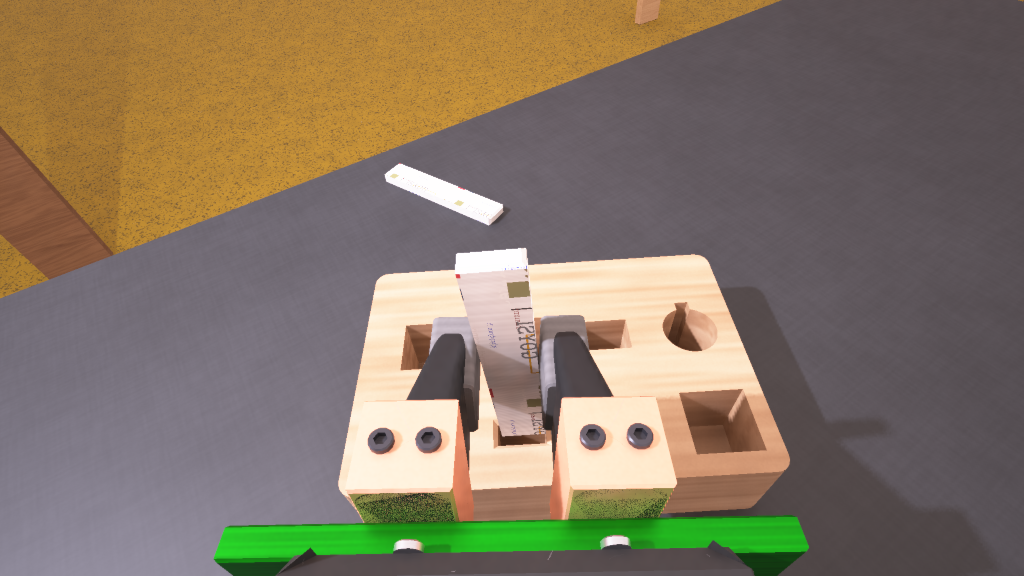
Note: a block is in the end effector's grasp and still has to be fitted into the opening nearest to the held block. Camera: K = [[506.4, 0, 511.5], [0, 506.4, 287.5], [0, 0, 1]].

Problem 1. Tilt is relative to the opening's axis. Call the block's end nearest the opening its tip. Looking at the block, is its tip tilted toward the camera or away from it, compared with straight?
away
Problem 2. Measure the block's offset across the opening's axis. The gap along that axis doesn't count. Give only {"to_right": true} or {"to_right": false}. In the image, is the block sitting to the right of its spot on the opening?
{"to_right": true}
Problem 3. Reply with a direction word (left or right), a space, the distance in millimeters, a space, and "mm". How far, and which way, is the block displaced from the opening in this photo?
right 0.9 mm
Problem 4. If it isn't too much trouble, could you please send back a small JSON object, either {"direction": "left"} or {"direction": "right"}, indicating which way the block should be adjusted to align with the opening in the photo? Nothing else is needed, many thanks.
{"direction": "left"}
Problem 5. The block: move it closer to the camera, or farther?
Farther
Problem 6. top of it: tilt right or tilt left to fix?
right
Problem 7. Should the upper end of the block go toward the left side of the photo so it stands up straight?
No
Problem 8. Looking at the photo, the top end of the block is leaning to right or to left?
left
